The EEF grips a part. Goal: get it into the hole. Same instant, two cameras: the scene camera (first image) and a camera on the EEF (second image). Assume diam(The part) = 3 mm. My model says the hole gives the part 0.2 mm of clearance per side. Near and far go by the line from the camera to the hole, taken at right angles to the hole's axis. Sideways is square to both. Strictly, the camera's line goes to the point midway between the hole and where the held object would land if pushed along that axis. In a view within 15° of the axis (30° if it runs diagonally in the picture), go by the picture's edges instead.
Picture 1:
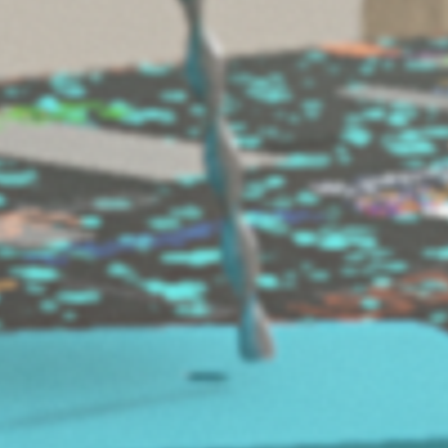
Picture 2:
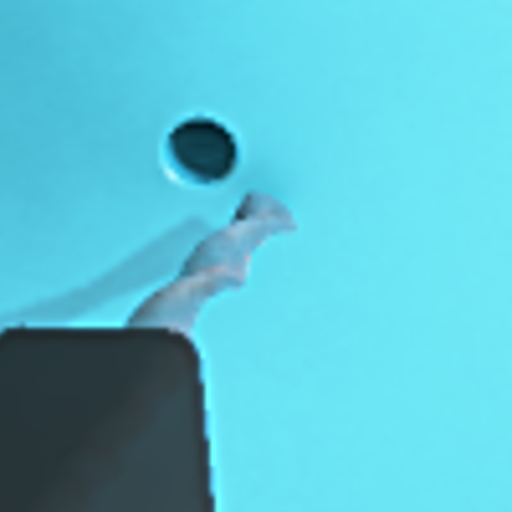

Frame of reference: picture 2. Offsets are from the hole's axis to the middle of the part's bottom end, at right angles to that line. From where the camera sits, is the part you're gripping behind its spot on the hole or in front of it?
Behind
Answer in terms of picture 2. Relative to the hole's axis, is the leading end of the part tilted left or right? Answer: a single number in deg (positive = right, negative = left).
11
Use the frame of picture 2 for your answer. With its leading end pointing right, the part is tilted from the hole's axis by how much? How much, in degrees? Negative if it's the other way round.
11
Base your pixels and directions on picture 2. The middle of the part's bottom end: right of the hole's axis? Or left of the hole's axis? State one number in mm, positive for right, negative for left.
4.3
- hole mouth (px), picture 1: (205, 376)
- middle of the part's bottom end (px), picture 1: (258, 359)
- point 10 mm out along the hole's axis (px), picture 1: (207, 254)
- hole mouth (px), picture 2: (199, 153)
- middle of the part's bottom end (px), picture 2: (272, 211)
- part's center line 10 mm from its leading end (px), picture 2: (203, 285)
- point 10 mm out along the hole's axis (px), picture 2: (169, 222)
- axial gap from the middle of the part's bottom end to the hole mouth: 1.9 mm
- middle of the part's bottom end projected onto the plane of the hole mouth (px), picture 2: (276, 199)
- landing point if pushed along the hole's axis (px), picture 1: (258, 381)
